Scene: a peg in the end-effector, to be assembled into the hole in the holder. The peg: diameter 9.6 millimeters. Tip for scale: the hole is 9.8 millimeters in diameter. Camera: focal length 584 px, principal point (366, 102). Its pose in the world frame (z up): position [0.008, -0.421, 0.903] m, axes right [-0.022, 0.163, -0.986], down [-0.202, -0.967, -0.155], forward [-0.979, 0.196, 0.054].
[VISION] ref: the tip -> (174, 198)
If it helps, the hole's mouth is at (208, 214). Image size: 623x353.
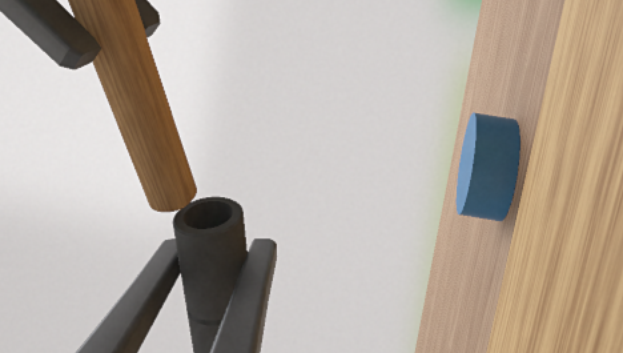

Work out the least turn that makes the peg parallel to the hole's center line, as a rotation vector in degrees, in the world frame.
[-4, 1, 10]
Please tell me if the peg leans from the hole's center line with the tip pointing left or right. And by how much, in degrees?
8° right
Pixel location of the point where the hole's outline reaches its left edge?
(183, 219)
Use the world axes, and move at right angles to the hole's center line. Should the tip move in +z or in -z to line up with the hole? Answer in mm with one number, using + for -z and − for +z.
+6.9
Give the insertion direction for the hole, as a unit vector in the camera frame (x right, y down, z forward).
[0.00, 0.91, 0.40]
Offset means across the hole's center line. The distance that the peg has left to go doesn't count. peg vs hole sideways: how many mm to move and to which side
6.0 mm, right
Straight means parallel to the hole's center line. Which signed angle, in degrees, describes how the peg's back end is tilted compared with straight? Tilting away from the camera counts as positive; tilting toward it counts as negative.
-7°
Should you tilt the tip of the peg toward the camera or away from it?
toward
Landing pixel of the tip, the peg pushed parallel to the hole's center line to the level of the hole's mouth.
(176, 211)
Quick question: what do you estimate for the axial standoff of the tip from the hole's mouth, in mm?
3.0
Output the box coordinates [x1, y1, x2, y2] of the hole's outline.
[183, 201, 232, 228]
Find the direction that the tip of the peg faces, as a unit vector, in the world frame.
[-0.70, -0.68, -0.19]
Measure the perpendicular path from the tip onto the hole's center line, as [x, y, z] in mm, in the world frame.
[0.8, 0.5, -6.9]
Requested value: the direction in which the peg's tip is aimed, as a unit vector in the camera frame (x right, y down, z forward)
[0.09, 0.83, 0.55]
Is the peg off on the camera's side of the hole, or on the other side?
the other side
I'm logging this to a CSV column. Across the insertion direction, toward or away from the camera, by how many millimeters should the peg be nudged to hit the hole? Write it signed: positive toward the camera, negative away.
3.4
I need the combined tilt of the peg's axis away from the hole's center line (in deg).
11
